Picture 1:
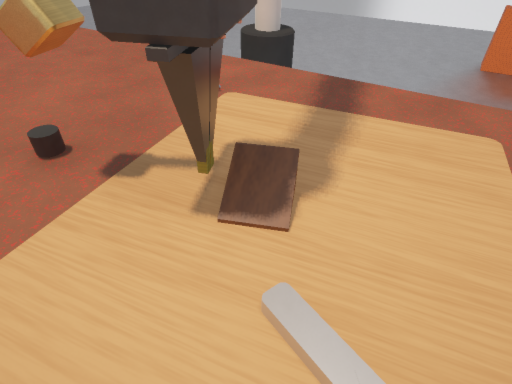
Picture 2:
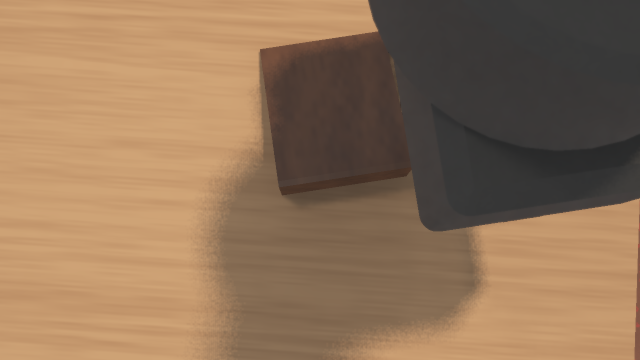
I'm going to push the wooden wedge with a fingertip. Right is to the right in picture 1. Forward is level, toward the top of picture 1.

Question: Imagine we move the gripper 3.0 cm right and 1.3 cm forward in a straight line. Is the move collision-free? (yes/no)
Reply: no
